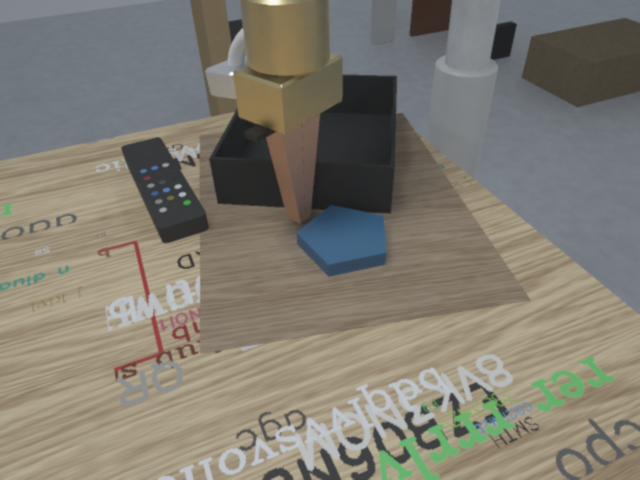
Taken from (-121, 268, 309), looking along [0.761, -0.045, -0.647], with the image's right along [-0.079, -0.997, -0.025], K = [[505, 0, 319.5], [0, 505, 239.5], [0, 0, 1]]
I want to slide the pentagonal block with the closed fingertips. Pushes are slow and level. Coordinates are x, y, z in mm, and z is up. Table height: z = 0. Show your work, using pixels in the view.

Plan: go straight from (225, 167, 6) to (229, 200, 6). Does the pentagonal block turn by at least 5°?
Center of mass: (345, 239)
Path: (407, 240) to (371, 240)
The line of the push goes through the center of mass.
That leaves almost no lever to turn it.
Answer: No.
